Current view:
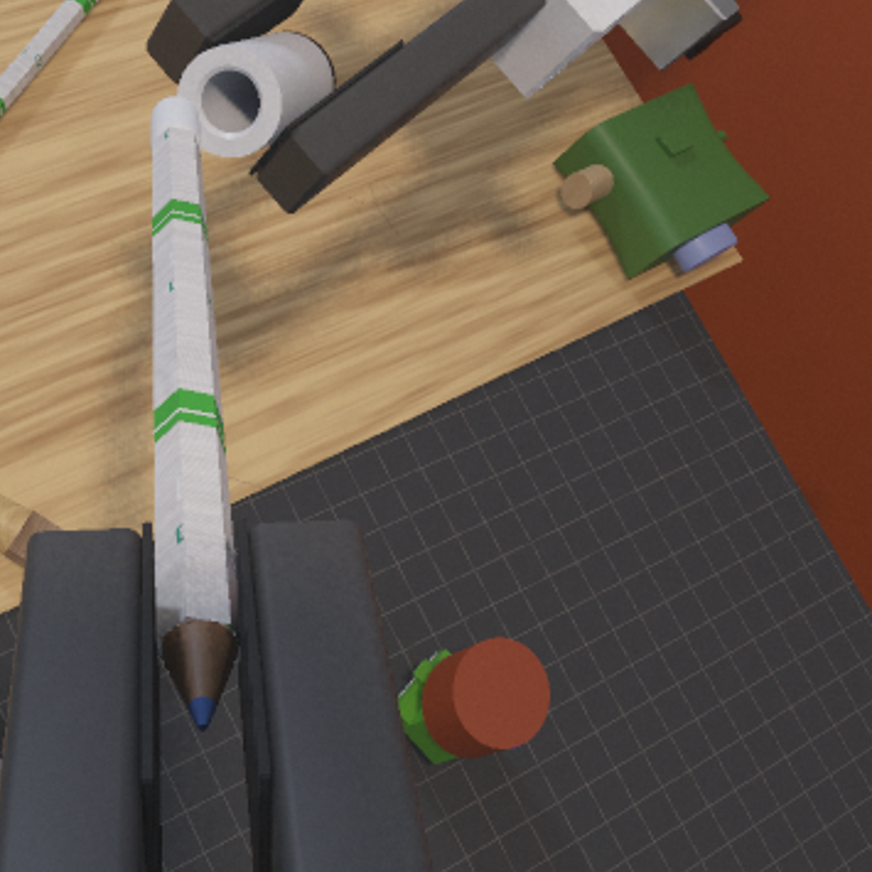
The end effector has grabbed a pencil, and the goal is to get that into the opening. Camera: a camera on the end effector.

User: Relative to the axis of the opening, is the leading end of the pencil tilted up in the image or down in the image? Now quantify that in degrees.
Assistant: up, 19 degrees
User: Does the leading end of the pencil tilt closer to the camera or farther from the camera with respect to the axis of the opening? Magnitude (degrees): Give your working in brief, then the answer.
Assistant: Leading end at [175, 117]
50 mm back along its center line: [180, 240]
If it were straight, that would be at [40, 163]
The difference has a component of 90.8 px closer to the camera
At about 6.34 px/mm, that's 90.8 / 6.34 = 14.3 mm
Its back end leans asin(14.3 / 50) = 17° that way, so its leading end points farther from the camera
=> farther, 17 degrees
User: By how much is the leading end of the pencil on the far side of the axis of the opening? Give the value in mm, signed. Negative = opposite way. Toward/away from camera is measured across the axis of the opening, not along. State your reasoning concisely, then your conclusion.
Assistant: Leading end at [175, 117], opening at [228, 102]
Gap along the axis ≈ 7.1 mm
Pushed straight in, it lands at [190, 111]
Its miss has a component of 39.3 px farther from the camera
Scale that way ≈ 5.34 px/mm
Offset = 39.3 / 5.34 = 7.4 mm
=> 7.4
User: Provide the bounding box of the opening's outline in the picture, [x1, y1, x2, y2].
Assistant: [199, 70, 258, 133]
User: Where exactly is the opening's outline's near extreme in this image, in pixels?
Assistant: [256, 92]
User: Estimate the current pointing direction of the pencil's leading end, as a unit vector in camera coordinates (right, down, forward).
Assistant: [-0.03, -0.47, 0.88]
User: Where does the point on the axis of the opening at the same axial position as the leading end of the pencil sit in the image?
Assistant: [214, 107]
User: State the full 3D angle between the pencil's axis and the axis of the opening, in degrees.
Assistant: 26 degrees
